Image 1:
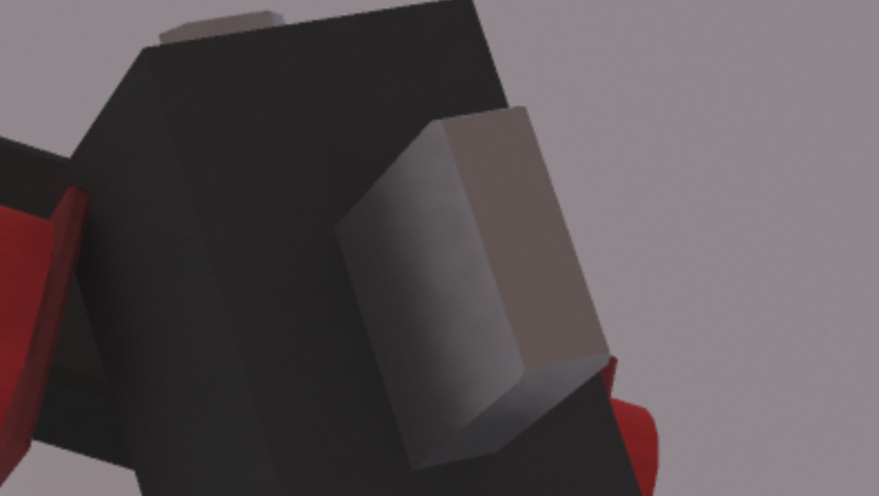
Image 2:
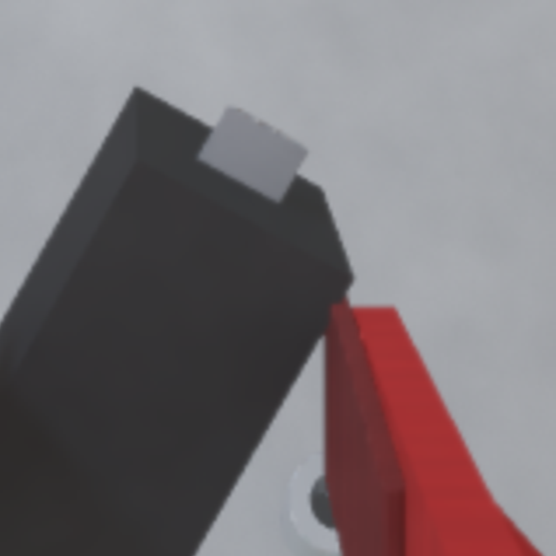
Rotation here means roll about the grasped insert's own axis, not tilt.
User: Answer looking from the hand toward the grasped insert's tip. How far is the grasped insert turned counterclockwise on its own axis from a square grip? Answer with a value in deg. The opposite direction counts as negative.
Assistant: -30

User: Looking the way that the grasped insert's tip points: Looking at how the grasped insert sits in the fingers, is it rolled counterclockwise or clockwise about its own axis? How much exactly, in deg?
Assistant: 30° clockwise

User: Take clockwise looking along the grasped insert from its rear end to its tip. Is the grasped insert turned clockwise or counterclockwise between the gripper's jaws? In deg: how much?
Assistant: 30° clockwise

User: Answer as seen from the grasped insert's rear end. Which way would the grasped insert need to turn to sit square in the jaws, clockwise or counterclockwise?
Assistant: Counterclockwise
